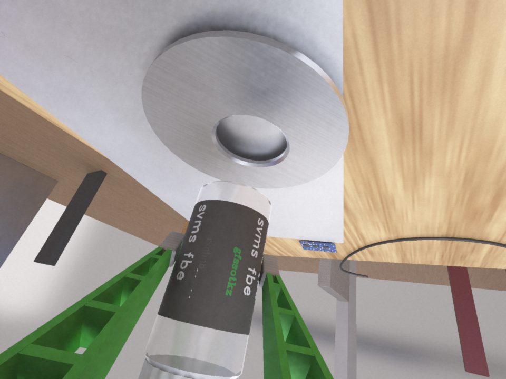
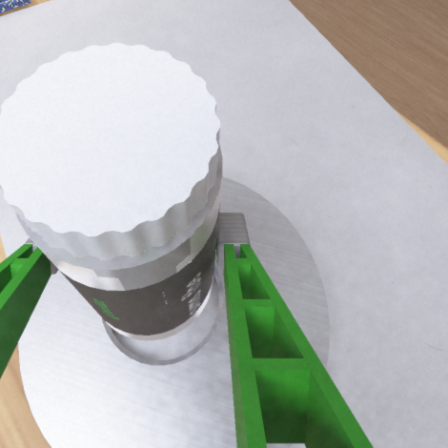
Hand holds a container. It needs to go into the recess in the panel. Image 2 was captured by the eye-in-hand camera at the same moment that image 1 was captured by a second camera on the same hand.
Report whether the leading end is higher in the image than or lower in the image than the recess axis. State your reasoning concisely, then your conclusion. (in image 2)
Leading end at (152, 274), recess at (162, 295)
Gap along the axis ≈ 42.4 mm
Pushed straight in, it lands at (161, 302)
Its miss has a component of 7.0 px toward the bottom of the picture
Scale that way ≈ 2.45 px/mm
Offset = 7.0 / 2.45 = 2.9 mm
Final answer: Lower
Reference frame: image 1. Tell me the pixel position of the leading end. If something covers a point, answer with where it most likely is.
(236, 198)
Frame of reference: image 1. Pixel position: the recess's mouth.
(250, 144)
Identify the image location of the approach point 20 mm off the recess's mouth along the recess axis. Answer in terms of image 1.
(243, 169)
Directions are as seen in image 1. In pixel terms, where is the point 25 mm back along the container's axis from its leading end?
(225, 239)
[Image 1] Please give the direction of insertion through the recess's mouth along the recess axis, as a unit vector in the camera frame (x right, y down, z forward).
[0.20, -0.86, 0.46]
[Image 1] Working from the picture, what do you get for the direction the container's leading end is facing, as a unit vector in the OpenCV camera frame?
[0.20, -0.86, 0.46]
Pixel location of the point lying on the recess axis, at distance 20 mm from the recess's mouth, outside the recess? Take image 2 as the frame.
(158, 283)
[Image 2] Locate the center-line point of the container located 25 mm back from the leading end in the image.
(145, 251)
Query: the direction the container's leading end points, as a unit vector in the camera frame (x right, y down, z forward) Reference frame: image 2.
[0.00, 0.58, 0.82]
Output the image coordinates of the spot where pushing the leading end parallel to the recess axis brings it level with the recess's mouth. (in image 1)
(250, 142)
